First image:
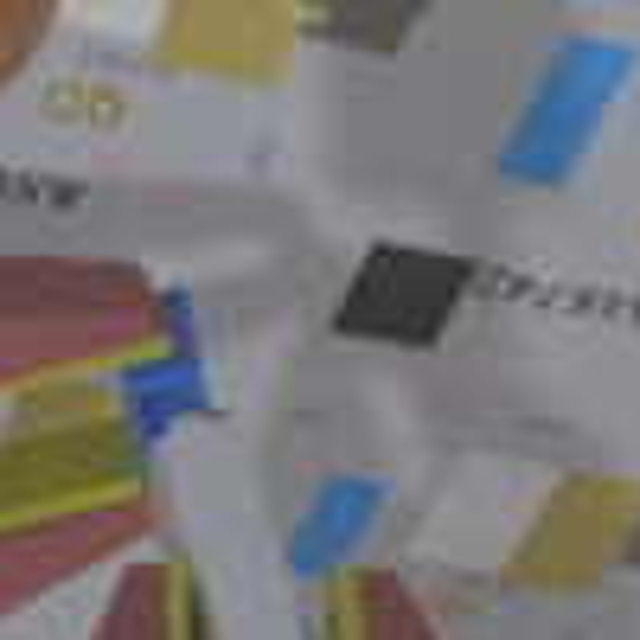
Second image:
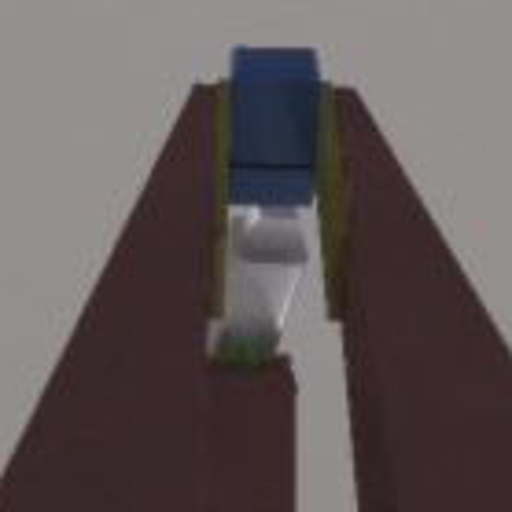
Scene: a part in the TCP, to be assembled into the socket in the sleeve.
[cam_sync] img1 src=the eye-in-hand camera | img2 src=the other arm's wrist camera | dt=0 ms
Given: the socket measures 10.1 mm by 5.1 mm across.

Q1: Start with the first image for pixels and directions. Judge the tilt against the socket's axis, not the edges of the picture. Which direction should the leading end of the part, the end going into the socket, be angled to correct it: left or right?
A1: right
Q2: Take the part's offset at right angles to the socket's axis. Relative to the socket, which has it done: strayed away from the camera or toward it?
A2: toward
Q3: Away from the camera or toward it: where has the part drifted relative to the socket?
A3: Toward it
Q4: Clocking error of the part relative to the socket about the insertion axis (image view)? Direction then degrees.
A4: CW 9 deg
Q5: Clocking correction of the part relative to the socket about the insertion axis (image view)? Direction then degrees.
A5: CCW 9 deg
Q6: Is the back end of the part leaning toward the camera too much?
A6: No
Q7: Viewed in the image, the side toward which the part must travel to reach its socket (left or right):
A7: Left
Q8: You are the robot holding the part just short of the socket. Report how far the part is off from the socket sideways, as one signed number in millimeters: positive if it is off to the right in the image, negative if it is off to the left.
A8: +1.3 mm
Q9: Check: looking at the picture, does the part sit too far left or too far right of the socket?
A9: Too far right
